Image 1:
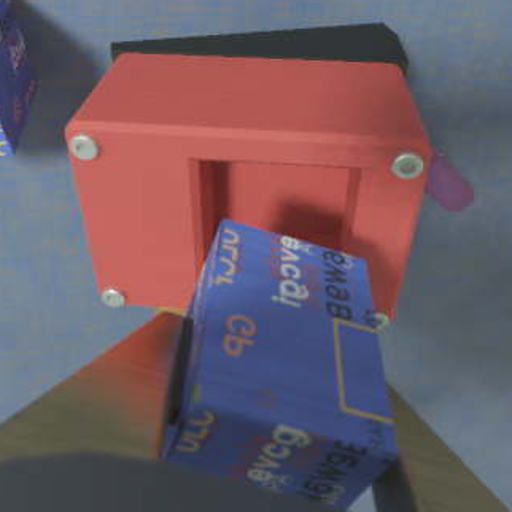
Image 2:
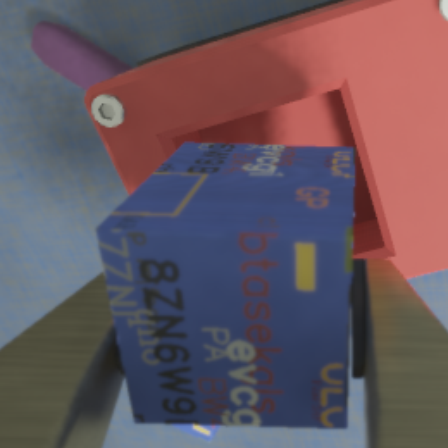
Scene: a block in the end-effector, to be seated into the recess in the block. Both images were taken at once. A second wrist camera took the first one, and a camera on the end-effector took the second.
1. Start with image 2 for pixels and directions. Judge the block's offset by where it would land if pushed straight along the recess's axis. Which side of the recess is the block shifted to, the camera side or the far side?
The camera side, 1 mm.
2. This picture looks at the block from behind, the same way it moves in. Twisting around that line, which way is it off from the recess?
Clockwise.
